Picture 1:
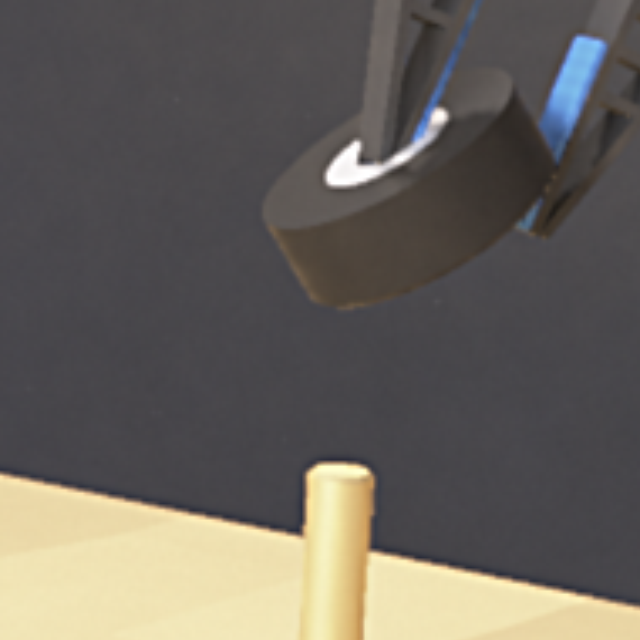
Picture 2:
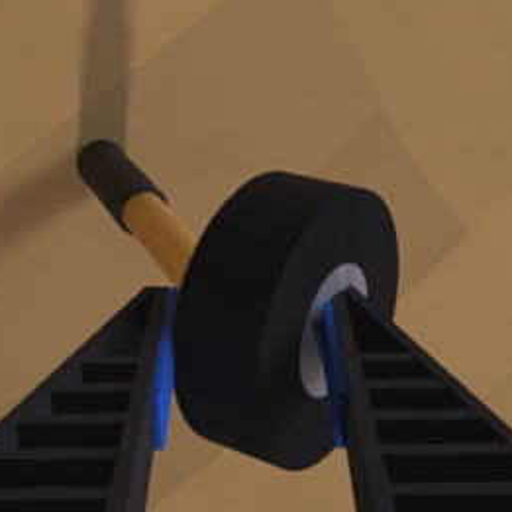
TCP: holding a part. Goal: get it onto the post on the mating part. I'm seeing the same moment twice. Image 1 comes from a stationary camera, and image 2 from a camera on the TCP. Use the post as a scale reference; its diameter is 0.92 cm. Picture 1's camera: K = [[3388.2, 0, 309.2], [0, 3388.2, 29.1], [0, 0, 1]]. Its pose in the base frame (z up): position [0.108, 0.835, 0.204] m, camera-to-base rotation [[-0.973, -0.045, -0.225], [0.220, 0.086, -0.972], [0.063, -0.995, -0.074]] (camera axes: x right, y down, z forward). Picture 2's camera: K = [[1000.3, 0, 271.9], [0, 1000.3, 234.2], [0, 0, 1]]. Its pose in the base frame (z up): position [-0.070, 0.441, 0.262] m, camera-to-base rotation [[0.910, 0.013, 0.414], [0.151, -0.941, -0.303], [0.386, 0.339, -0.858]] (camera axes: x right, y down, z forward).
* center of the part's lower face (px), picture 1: [433, 227]
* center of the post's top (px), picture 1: [341, 470]
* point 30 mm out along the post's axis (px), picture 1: [355, 260]
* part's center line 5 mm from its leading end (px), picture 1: [416, 198]
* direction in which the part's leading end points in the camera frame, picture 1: [0.48, 0.83, 0.27]
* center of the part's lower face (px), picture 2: [251, 305]
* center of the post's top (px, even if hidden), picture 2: [206, 285]
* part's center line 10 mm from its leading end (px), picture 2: [312, 323]
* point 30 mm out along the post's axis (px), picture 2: [270, 359]
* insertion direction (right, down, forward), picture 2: [-0.39, -0.34, 0.86]
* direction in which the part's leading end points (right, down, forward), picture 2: [-0.84, -0.21, 0.49]
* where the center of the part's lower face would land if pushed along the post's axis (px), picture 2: [173, 220]
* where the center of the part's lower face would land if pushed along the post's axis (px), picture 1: [415, 489]
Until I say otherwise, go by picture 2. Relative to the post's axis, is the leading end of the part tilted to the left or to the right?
left
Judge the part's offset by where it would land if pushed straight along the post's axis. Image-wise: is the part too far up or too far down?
Too far up
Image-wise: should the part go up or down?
Down
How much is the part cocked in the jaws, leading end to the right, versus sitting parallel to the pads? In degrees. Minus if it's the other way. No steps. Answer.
-56.2
